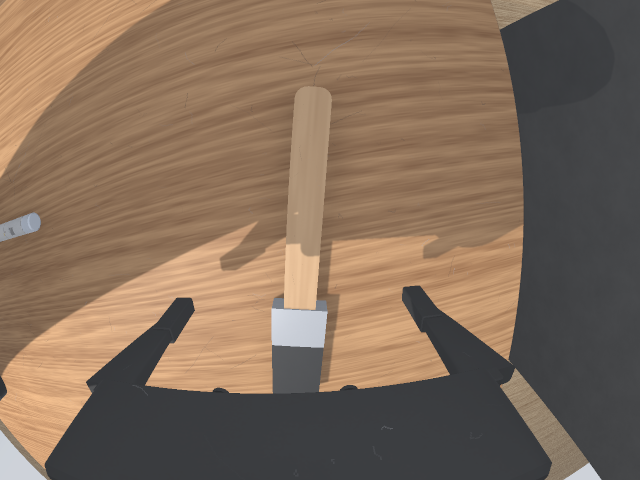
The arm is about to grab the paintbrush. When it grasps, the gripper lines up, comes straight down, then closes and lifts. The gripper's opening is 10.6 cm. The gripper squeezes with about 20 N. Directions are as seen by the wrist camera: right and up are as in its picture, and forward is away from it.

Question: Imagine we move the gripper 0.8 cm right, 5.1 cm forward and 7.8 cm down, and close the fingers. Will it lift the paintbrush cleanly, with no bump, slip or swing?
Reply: No

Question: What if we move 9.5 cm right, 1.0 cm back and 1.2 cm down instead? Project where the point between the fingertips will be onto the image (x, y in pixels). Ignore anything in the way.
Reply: (482, 322)

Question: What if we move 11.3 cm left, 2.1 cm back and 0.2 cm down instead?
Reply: (85, 301)

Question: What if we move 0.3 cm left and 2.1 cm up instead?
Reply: (289, 258)

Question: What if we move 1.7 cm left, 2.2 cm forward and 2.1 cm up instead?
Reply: (269, 256)

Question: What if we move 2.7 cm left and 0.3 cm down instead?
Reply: (241, 306)
